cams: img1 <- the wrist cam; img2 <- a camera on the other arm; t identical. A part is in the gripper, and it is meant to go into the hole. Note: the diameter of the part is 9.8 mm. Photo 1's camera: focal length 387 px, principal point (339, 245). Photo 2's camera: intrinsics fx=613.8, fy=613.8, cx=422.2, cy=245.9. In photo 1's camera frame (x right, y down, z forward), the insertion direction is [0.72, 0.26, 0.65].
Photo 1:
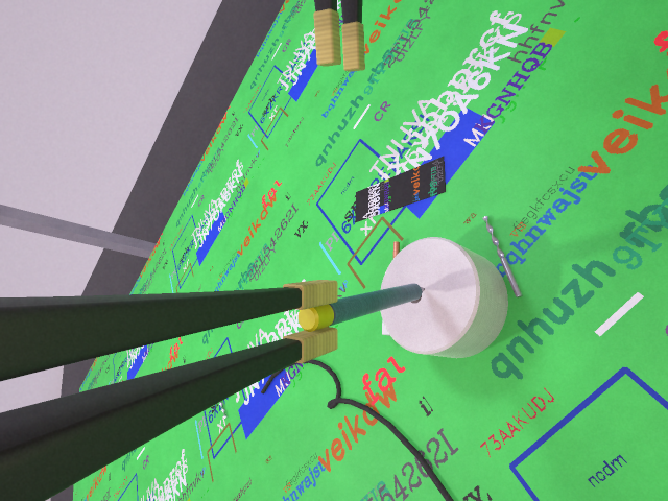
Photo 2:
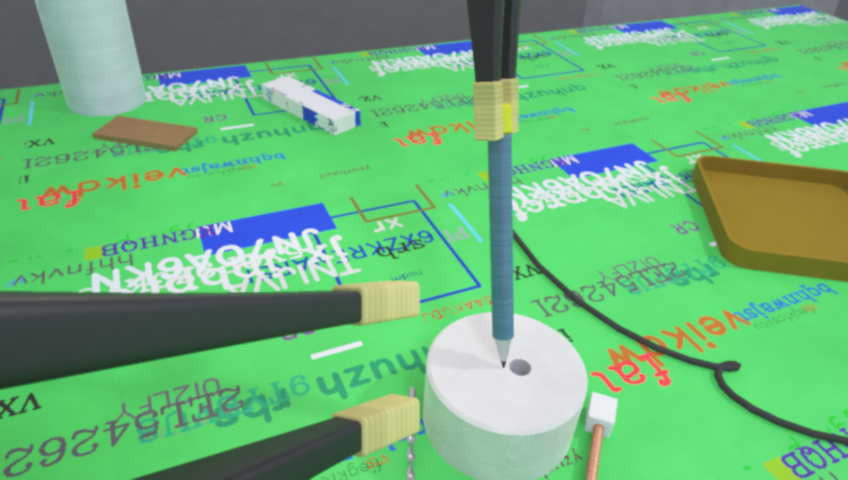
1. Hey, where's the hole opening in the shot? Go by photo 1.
(415, 295)
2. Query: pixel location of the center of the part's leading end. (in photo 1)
(424, 289)
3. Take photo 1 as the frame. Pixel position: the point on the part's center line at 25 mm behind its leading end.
(407, 293)
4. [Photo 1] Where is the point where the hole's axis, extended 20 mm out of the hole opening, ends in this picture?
(395, 289)
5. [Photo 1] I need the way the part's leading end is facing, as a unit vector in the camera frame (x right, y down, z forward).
[0.55, 0.00, 0.83]
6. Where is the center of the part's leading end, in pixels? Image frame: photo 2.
(503, 367)
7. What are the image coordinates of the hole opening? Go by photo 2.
(520, 367)
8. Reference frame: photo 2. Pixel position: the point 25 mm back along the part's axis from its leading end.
(502, 316)
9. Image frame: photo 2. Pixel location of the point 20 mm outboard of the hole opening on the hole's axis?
(526, 335)
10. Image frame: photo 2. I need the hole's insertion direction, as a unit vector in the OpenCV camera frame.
[-0.05, 0.80, 0.60]
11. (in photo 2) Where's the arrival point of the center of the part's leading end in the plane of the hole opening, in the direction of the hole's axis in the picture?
(503, 368)
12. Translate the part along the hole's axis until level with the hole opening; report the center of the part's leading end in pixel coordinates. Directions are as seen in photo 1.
(424, 289)
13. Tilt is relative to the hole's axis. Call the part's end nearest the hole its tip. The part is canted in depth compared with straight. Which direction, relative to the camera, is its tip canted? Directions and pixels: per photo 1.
Away from the camera
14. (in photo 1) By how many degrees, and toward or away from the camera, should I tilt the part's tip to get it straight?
17 degrees, toward the camera.
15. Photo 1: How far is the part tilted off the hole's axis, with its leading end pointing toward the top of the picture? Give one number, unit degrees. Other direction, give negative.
12
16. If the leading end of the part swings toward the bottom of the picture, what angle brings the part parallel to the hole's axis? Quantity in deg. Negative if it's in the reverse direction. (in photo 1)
12
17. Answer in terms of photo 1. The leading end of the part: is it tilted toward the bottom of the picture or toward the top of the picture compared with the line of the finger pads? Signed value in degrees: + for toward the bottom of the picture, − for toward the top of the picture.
0
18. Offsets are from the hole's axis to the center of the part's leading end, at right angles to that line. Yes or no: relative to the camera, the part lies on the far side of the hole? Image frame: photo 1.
No
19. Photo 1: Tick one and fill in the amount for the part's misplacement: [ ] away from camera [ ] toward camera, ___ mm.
Toward camera, 5.5 mm
